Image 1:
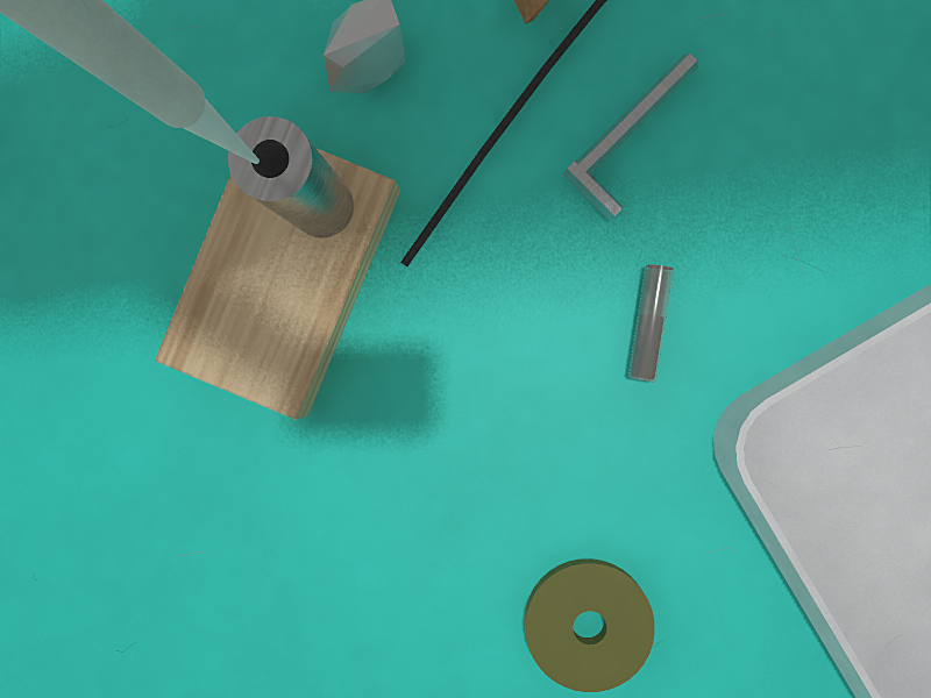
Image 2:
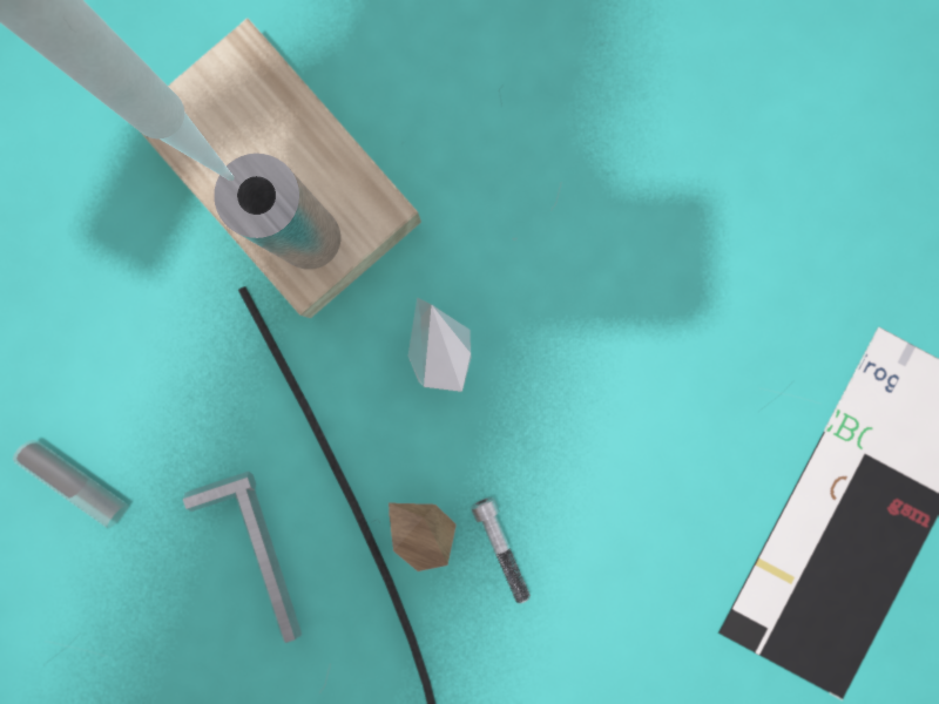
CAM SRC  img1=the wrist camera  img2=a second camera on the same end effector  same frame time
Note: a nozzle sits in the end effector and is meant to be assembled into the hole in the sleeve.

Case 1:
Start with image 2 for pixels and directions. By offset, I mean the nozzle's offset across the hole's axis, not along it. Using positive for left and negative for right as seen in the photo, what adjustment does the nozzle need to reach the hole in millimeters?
-3 mm
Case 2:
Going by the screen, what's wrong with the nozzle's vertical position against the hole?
It's high
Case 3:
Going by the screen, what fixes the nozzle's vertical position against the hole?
Bring it lower
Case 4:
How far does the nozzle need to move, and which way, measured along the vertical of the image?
2 mm toward the bottom
